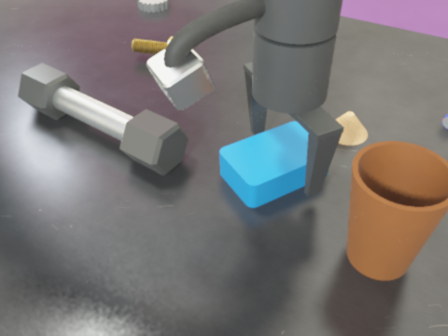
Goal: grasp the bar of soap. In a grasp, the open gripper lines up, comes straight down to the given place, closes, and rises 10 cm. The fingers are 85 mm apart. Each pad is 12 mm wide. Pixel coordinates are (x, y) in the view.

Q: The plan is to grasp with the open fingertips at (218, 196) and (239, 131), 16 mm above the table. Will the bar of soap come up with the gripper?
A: No
